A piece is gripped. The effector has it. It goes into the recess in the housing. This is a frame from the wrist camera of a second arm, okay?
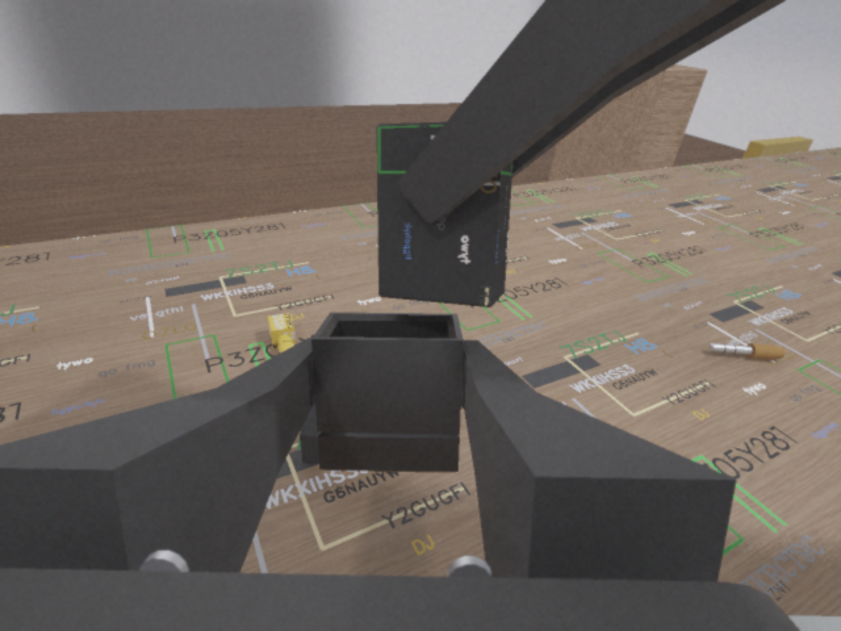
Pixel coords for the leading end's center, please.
[442, 296]

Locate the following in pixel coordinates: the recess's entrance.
[390, 325]

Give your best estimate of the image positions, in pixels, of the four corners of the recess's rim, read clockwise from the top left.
[338, 315], [447, 316], [450, 336], [326, 335]

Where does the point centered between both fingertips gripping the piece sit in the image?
[430, 204]

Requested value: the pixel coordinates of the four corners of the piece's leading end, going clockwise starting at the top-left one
[382, 297], [403, 286], [501, 295], [490, 307]

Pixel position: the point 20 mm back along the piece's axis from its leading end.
[444, 236]

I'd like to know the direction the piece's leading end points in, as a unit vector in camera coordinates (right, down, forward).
[-0.01, 0.96, 0.28]

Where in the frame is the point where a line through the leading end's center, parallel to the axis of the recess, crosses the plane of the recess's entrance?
[442, 324]

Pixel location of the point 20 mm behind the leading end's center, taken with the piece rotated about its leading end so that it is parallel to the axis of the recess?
[444, 236]

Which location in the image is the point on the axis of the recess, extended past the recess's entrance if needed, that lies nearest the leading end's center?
[390, 296]

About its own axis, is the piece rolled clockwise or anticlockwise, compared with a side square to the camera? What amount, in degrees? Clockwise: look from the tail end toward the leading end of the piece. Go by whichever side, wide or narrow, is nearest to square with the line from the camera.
Clockwise, 16.4°

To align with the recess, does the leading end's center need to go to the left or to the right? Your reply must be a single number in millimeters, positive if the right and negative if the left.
-18

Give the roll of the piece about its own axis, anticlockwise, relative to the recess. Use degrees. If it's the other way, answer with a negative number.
-18.7

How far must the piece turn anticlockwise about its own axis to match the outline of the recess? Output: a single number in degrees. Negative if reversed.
+18.7

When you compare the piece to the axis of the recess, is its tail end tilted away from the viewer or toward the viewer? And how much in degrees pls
Away, 1.3°

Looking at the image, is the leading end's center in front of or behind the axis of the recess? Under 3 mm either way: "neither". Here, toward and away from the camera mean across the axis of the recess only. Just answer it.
neither

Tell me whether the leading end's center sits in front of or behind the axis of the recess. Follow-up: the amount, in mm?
Behind, 1 mm

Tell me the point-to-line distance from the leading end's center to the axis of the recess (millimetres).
18 mm
